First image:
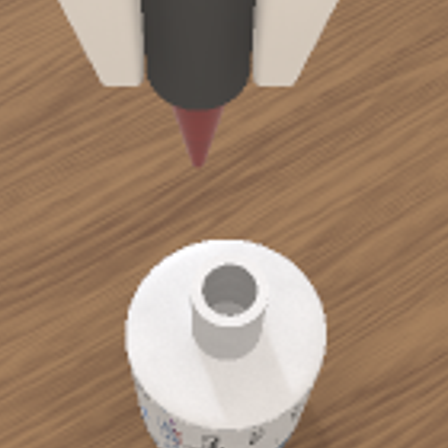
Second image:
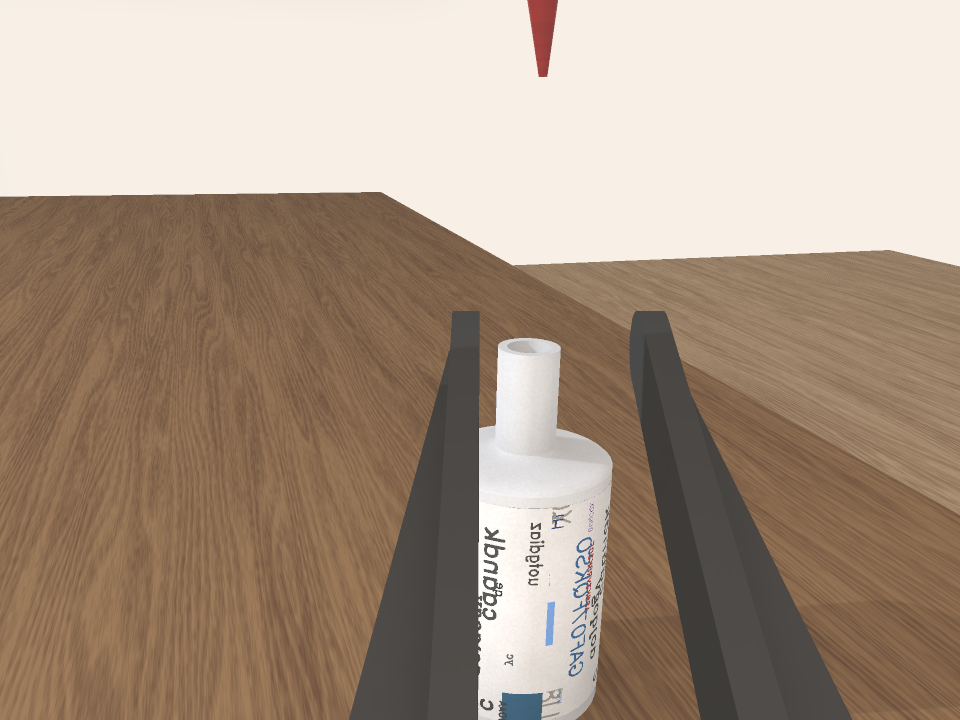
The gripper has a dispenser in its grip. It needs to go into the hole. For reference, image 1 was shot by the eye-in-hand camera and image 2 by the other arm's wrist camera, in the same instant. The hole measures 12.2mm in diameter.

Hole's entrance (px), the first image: [229, 289]
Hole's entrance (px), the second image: [529, 346]
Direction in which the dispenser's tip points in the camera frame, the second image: [0.02, 0.96, 0.29]
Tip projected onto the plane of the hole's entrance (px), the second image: [531, 354]
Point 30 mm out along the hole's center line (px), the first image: [233, 241]
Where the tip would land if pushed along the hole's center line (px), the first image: [198, 297]
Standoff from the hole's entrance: 70 mm
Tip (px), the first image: [198, 162]
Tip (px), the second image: [543, 76]

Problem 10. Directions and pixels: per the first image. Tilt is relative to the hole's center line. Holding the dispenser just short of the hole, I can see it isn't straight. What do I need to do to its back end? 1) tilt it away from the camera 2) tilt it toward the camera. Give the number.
2

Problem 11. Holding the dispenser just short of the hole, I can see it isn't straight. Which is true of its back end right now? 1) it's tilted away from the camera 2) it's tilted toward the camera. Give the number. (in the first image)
1

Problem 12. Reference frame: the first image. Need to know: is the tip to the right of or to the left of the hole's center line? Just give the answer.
Left

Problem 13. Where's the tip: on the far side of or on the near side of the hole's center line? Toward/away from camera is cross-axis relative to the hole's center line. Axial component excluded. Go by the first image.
Near side

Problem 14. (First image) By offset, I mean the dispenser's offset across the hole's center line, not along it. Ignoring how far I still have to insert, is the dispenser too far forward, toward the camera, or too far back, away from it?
It's too far forward.
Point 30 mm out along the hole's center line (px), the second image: [533, 237]
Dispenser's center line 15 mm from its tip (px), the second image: [542, 9]
